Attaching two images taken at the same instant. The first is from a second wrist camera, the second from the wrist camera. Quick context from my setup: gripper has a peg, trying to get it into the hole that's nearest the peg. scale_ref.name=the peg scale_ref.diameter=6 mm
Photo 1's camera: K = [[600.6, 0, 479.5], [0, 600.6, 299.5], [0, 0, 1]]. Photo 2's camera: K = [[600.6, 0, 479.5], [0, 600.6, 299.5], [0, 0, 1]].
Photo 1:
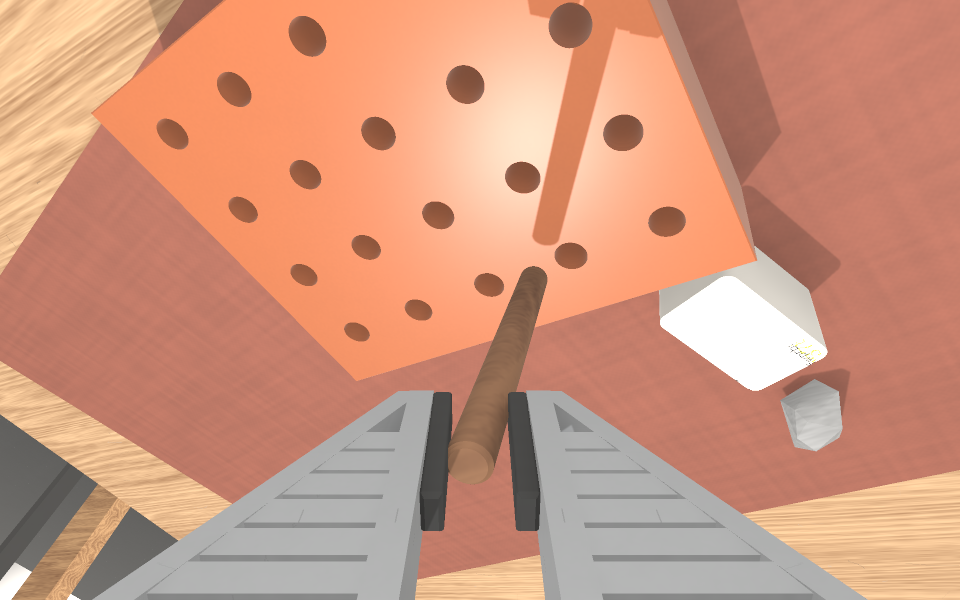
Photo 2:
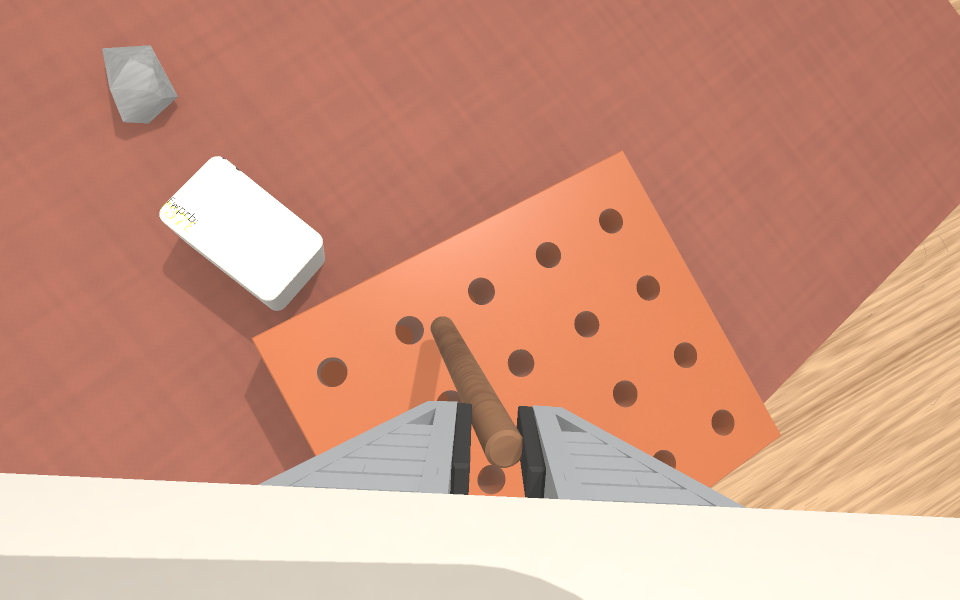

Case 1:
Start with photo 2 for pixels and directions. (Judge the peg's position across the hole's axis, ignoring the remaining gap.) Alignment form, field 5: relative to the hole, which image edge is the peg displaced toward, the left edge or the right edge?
Right edge
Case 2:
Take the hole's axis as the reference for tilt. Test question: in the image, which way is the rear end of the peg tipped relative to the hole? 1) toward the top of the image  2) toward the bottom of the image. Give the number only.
2
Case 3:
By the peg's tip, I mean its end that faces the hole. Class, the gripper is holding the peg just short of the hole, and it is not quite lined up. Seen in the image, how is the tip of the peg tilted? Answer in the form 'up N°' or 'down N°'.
up 20.5°
